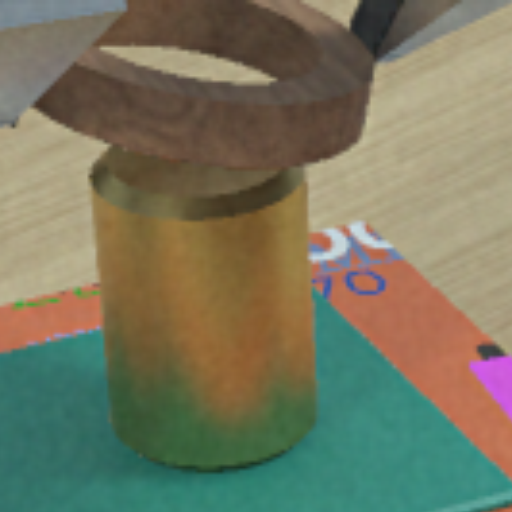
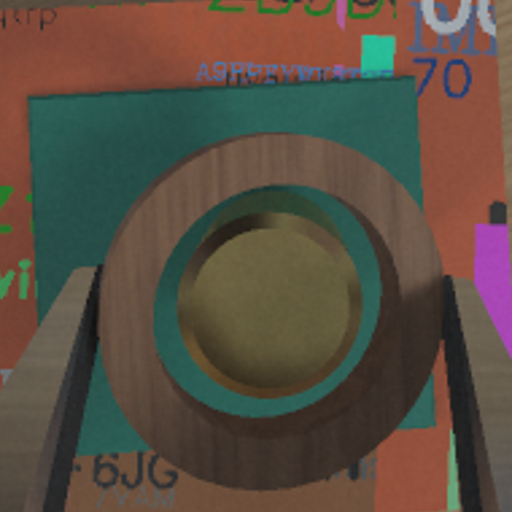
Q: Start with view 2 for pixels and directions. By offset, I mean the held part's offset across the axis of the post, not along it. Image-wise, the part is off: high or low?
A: High
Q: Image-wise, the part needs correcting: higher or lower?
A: Lower
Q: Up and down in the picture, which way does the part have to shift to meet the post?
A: Down
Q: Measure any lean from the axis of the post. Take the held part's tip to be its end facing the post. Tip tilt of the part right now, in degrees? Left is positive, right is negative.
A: +12°
